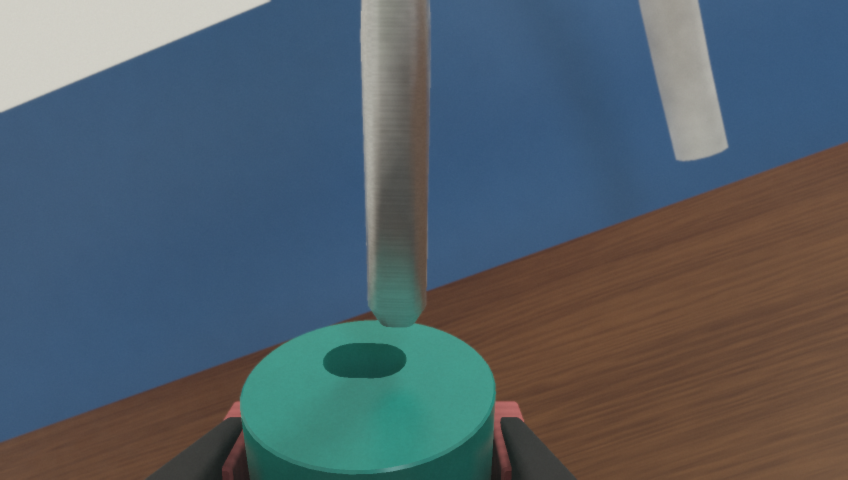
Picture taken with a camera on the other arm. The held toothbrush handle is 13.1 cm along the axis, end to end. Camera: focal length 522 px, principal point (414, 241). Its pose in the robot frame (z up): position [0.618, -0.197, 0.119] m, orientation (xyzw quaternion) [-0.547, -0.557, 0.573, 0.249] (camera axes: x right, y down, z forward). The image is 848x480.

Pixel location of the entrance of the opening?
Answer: (364, 359)
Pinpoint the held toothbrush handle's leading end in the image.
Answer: (397, 321)
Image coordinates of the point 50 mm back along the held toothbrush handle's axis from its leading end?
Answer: (395, 53)
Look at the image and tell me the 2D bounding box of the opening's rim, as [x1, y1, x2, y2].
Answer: [322, 342, 406, 378]
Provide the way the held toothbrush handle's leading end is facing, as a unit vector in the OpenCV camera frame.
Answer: [-0.01, 0.93, 0.36]
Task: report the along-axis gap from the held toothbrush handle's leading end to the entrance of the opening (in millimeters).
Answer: 9 mm
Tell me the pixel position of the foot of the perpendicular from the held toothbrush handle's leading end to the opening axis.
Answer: (363, 320)
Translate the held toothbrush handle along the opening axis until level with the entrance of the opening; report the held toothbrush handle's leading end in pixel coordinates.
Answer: (397, 361)
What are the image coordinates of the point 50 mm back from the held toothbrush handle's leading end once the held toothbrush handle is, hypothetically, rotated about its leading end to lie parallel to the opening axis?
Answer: (392, 53)
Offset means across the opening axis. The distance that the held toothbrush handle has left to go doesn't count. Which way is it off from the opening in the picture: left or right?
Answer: Right
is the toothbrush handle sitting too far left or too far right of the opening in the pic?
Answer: too far right
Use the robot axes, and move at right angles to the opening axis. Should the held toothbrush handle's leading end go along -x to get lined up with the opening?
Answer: No
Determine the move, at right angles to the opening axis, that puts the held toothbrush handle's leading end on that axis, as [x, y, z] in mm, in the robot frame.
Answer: [1.3, -6.2, 2.4]
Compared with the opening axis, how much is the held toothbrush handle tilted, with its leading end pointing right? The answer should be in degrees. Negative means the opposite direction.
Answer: -1
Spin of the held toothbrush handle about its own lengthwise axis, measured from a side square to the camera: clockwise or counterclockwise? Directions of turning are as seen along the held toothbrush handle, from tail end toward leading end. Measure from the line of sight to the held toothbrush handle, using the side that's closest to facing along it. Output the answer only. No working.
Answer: Clockwise
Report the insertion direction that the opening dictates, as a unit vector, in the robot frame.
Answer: [0.00, -0.36, -0.93]
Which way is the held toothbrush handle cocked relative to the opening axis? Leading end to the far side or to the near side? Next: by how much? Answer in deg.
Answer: Far side, 1°
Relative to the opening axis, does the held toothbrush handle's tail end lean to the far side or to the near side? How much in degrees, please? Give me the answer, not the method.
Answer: Near side, 1°
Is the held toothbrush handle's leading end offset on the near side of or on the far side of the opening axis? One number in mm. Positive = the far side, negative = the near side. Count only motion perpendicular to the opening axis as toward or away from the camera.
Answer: -1
